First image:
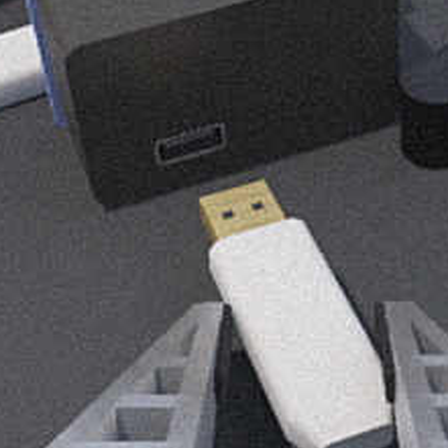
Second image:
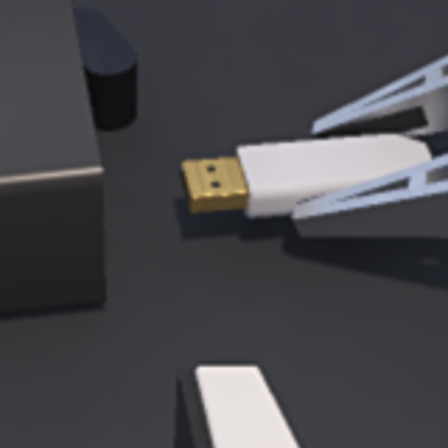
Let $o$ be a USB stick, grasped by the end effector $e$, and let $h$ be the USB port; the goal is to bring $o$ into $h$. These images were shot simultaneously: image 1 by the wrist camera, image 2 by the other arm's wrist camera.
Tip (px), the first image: (232, 197)
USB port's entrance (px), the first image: (190, 144)
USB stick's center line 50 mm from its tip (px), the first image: (350, 430)
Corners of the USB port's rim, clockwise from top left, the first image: (156, 144), (221, 125), (223, 145), (160, 164)
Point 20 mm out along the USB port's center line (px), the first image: (224, 214)
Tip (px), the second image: (185, 187)
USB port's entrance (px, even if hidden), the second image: (94, 214)
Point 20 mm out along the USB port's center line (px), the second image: (187, 204)
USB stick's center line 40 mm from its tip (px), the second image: (370, 171)
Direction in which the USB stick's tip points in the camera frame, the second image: [-0.99, 0.09, -0.05]
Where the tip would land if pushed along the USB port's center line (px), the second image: (92, 197)
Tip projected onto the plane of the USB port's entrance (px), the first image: (197, 128)
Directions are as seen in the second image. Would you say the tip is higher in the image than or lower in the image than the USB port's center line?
Higher
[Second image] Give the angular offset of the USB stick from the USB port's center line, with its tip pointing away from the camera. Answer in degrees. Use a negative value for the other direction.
-2
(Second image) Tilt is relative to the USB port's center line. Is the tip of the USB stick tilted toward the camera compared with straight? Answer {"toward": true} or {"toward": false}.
{"toward": true}
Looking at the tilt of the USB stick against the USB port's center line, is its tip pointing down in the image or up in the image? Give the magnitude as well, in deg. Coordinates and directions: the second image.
Up, 1°
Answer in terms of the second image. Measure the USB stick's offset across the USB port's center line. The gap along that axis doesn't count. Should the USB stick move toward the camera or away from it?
away
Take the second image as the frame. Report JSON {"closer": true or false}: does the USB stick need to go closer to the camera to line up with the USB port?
{"closer": false}
